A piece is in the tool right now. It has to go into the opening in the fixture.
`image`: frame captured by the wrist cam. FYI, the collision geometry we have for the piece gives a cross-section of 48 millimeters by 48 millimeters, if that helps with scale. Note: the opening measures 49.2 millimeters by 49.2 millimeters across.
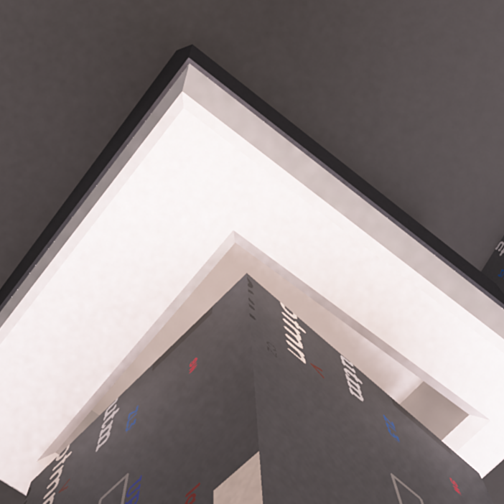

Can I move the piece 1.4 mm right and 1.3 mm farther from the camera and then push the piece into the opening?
No. Roll the piece 5 degrees counterclockwise, as seen from its rear end. Then make that move, and guide it straight in.
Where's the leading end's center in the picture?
(252, 475)
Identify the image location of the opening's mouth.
(258, 441)
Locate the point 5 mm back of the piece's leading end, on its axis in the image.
(253, 498)
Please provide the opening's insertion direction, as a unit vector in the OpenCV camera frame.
[0.03, -0.35, 0.93]
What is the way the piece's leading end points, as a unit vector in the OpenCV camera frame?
[0.03, -0.35, 0.93]
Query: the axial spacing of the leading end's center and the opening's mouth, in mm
10.2
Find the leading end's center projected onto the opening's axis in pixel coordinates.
(261, 482)
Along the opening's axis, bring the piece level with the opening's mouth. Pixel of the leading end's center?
(250, 435)
